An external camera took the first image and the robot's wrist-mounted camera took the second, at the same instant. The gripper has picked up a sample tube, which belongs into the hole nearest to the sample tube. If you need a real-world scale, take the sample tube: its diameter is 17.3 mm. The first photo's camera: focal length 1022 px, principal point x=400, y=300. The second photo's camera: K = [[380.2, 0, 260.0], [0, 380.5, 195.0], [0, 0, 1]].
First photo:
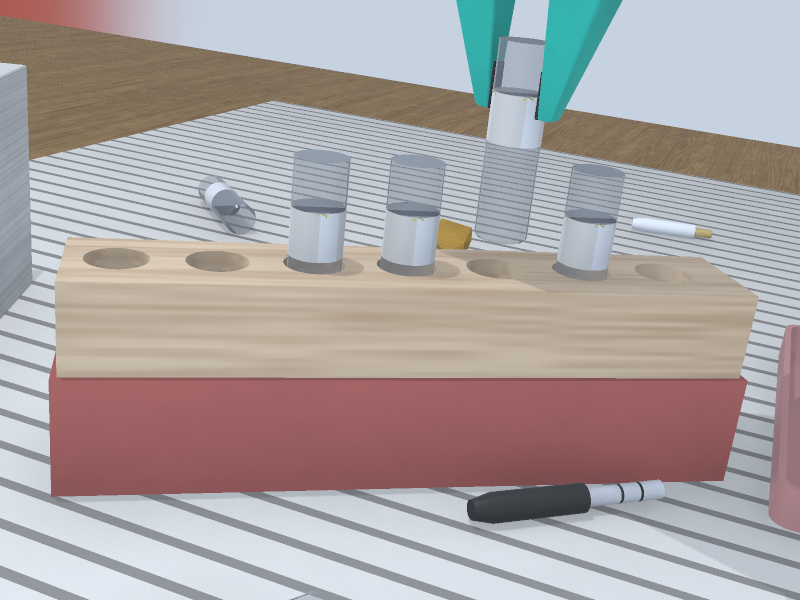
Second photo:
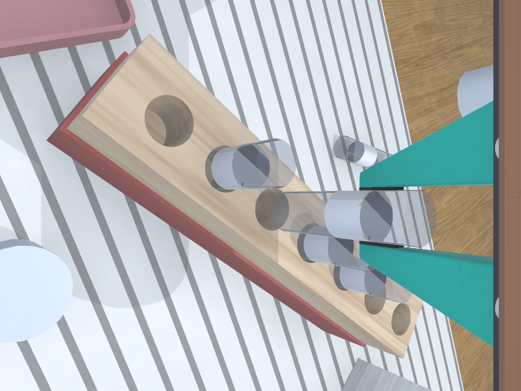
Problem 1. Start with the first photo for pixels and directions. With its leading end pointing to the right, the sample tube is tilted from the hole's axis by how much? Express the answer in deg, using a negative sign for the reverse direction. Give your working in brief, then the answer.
Leading end at x=500, y=236
50 mm back along its center line: x=521, y=83
If it were straight, that would be at x=521, y=83
The difference has a component of 0.0 px to the left
At about 3.23 px/mm, that's 0.0 / 3.23 = 0.0 mm
Its tail end leans asin(0.0 / 50) = 0° that way
Final answer: 0
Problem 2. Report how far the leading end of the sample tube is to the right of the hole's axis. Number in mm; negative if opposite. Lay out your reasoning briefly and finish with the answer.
Leading end at x=500, y=236, hole at x=495, y=268
Gap along the axis ≈ 10.6 mm
Pushed straight in, it lands at x=495, y=267
Its miss has a component of 0.4 px to the left
Scale that way ≈ 3.03 px/mm
Offset = 0.4 / 3.03 = 0.1 mm
Final answer: -0.1
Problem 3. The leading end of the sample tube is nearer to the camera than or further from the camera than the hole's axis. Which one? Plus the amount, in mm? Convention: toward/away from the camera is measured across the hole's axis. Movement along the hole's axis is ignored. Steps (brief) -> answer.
The first photo: leading end at x=500, y=236, hole at x=495, y=268
The second photo: leading end at x=286, y=211, hole at x=272, y=209
Let g be the gap along the axis, d the offset away from the first photo's camera, and s the offset to the right in the first photo
s ≈ -0.1 mm
In the first photo it looks 10.5 mm out along the axis: 0.95 g + 0.31 d = 10.5
In the second photo it looks 5.9 mm out along the axis: 0.61 g - 0.62 d - 0.5 s = 5.9
Solving: g = 10.7 mm, d = 1.1 mm
Final answer: further, 1.1 mm
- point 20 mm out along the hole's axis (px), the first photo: x=504, y=210
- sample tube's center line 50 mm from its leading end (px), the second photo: x=383, y=216
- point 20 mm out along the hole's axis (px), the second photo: x=302, y=210
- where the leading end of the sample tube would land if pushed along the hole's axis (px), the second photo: x=271, y=210
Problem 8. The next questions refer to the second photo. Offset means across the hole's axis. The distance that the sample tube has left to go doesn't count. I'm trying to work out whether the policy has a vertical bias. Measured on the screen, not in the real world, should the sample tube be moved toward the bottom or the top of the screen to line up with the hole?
Top
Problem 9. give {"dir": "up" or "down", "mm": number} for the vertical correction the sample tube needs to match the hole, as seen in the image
{"dir": "up", "mm": 0.8}
